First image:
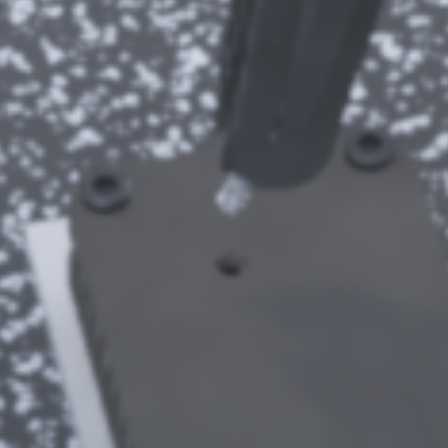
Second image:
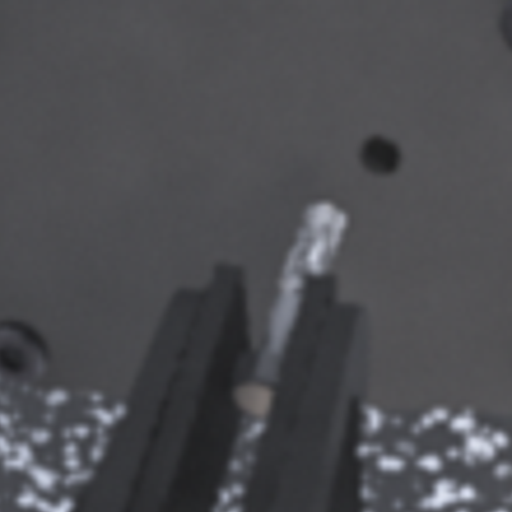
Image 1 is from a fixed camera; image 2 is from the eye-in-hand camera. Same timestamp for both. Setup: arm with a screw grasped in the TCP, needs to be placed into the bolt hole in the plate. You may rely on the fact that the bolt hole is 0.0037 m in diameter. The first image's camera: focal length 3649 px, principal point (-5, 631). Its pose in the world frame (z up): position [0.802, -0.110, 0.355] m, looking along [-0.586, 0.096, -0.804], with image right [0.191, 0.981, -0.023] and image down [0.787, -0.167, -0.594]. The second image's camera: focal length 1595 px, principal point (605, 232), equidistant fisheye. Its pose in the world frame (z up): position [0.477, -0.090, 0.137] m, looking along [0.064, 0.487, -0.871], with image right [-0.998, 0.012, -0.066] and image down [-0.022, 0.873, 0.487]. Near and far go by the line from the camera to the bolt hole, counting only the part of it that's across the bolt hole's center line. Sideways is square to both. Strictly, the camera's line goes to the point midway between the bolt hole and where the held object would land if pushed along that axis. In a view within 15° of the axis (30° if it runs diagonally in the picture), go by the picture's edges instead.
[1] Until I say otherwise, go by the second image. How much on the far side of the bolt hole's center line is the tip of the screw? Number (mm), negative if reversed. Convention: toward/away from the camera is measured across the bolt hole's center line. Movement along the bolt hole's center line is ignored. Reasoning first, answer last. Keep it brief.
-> The second image: tip at (325, 216), bolt hole at (378, 157)
The first image: tip at (228, 203), bolt hole at (231, 263)
Let g be the gap along the axis, d the offset away from the second image's camera, and s the offset to the right in the second image
s ≈ -2.1 mm
In the second image it looks 5.9 mm out along the axis: 0.48 g + 0.87 d + 0.01 s = 5.9
In the first image it looks 7.2 mm out along the axis: 0.67 g - 0.14 d + 0.73 s = 7.2
Solving: g = 13.0 mm, d = -0.3 mm
=> -0.3
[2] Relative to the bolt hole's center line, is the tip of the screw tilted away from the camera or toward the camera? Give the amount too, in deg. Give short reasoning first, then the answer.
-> Tip at (325, 216)
10 mm back along its center line: (290, 317)
If it were straight, that would be at (295, 281)
The difference has a component of 40.4 px away from the camera
At about 11.02 px/mm, that's 40.4 / 11.02 = 3.7 mm
Its back end leans asin(3.7 / 10) = 22° that way, so its tip points toward the camera
=> 22 degrees toward
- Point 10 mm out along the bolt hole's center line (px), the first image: (233, 208)
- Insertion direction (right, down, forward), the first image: [0.02, 0.59, 0.80]
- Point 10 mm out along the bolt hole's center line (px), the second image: (355, 212)
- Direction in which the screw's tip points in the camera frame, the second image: [0.16, -0.76, 0.63]
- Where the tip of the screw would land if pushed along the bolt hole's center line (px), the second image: (358, 144)
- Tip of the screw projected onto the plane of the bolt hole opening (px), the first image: (225, 275)
